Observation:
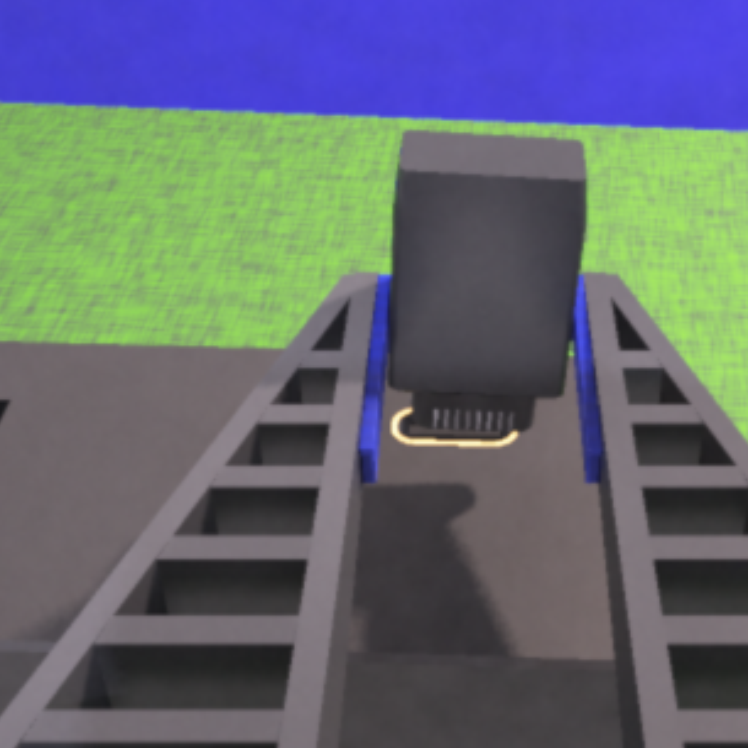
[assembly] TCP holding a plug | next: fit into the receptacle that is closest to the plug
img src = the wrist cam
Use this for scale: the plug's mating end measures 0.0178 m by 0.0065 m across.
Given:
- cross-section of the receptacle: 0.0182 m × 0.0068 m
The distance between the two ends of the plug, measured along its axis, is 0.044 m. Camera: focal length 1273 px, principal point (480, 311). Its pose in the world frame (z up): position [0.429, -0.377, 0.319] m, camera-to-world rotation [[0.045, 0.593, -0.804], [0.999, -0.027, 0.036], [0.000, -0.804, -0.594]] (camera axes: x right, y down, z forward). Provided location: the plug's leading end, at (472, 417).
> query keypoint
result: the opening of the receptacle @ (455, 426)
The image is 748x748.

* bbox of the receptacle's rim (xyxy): [396, 411, 513, 442]
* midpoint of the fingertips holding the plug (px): (480, 288)
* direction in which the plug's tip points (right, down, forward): [-0.06, 0.80, 0.59]
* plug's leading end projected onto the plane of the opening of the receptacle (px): (472, 466)
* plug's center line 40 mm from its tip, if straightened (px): (471, 178)
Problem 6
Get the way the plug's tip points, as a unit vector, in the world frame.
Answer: [0.00, -0.06, -1.00]
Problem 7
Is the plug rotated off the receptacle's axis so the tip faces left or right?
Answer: left
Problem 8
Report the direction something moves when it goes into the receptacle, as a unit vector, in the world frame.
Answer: [0.00, 0.00, -1.00]
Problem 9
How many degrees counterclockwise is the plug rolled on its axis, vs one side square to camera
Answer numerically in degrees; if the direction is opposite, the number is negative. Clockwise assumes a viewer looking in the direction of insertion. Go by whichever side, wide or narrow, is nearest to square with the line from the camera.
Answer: 3
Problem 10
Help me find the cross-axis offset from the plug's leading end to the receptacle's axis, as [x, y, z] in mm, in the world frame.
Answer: [-9.2, -2.4, 0.0]
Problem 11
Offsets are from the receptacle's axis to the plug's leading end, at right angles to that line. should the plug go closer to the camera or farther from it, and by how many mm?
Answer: farther from the camera, 9.1 mm
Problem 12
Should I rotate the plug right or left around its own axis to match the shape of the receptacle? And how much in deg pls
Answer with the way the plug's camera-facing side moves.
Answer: left, 2°
